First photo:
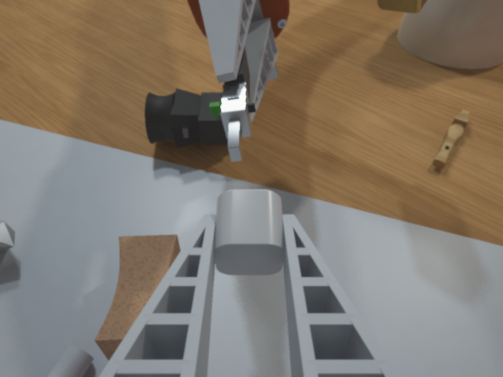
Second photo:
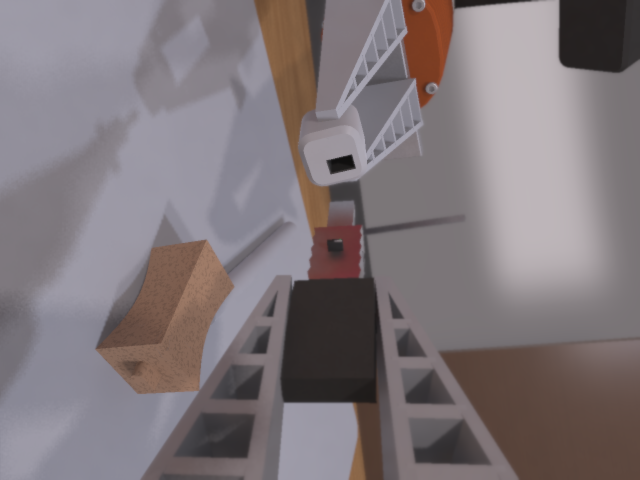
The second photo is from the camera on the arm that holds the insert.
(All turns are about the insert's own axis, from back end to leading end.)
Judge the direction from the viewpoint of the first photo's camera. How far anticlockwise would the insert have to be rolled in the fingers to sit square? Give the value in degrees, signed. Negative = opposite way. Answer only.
7
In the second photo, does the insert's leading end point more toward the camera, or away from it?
Away
